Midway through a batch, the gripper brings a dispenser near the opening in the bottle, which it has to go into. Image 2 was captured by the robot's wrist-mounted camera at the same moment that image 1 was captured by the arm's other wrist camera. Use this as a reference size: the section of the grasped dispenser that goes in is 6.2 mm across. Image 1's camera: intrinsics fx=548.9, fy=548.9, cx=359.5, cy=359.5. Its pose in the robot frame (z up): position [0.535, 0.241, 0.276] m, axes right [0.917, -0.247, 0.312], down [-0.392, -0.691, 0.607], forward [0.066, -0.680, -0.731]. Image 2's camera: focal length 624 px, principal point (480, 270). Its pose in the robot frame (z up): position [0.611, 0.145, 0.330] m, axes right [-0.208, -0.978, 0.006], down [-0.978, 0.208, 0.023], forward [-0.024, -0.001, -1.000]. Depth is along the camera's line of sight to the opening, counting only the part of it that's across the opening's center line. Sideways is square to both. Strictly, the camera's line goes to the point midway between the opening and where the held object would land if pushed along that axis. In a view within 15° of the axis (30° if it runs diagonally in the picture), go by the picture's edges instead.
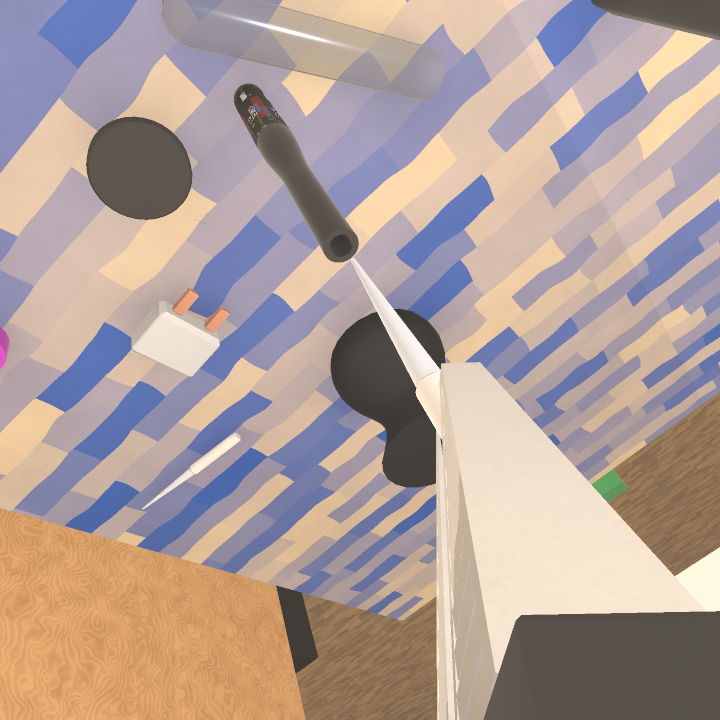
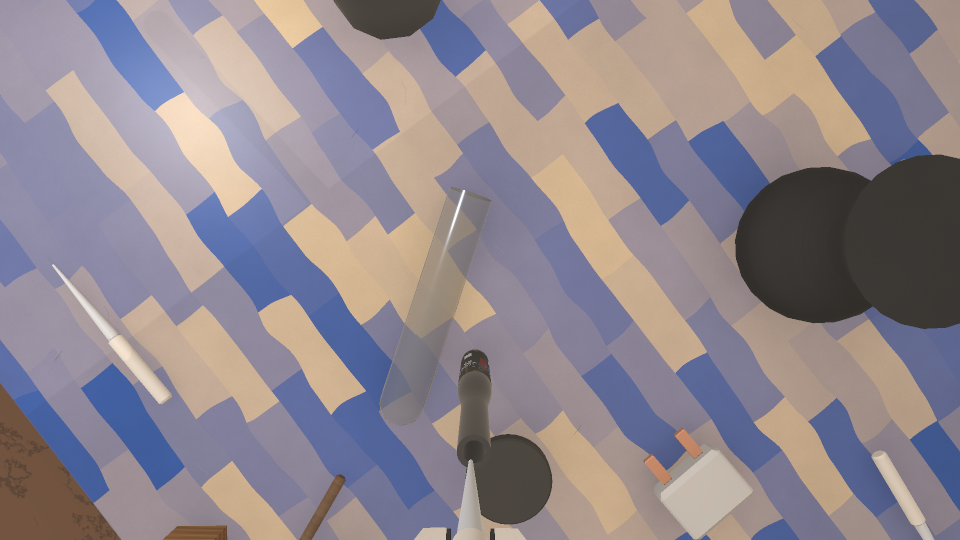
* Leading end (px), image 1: (352, 259)
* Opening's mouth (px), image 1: (341, 246)
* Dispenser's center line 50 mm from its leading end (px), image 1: (428, 378)
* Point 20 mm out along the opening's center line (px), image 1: (363, 281)
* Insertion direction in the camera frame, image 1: [-0.31, -0.61, 0.73]
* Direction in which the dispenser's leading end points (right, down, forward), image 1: [-0.31, -0.61, 0.73]
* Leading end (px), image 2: (470, 461)
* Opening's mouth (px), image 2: (474, 451)
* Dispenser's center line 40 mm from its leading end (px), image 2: (470, 520)
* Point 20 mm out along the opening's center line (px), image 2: (473, 474)
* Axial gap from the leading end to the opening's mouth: 10.1 mm
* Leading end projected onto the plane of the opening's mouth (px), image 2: (471, 450)
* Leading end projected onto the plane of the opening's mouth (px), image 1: (342, 242)

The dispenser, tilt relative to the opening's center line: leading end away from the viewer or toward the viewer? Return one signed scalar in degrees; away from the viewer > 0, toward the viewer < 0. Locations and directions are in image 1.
0

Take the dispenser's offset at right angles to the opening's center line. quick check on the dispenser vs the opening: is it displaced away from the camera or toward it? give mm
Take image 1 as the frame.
toward the camera, 0.7 mm

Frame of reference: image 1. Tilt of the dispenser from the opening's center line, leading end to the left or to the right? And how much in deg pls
0 degrees

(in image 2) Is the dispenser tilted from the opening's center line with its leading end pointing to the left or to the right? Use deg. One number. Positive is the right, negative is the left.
0

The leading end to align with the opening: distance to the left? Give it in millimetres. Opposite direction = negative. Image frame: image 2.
-0.9

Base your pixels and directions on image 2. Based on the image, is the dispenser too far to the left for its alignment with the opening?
Yes
